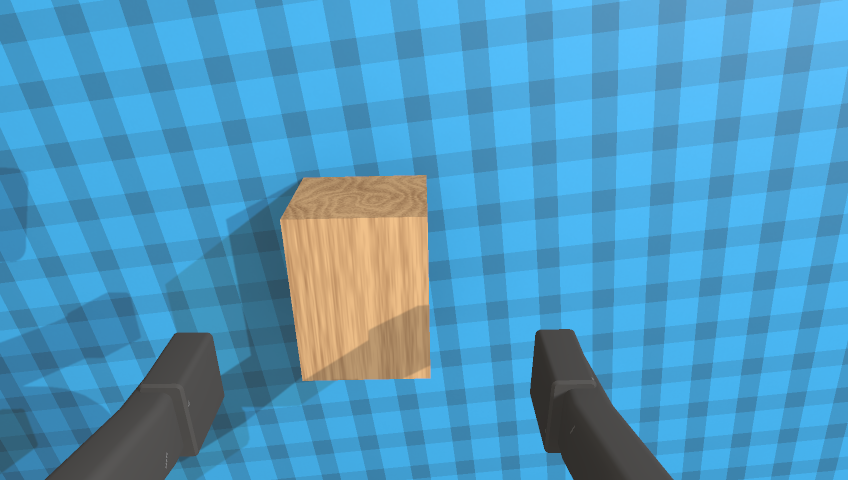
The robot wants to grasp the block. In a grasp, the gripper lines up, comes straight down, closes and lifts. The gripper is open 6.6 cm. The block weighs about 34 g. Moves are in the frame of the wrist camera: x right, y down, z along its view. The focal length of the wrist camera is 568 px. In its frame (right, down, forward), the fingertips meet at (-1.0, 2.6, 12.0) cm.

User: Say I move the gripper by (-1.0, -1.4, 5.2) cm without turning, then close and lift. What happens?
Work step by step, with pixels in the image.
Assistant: Open fingertips: (246, 281) and (465, 279)
Their height above the table: 1.1 cm
Way in: clear.
The fingers overlap it by 2.1 cm from their tips.
Width at the pads: 3.6 cm
Once gripped, the pads press on it head-on.
Weight: about 34 g
Center of mass: (365, 275), 0.5 cm horizontally from the middle of where it's gripped
The pads can hold that.
Answer: It's held firmly, and lifts cleanly.

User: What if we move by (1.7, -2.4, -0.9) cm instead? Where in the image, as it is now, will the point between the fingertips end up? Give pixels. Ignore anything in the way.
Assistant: (461, 250)
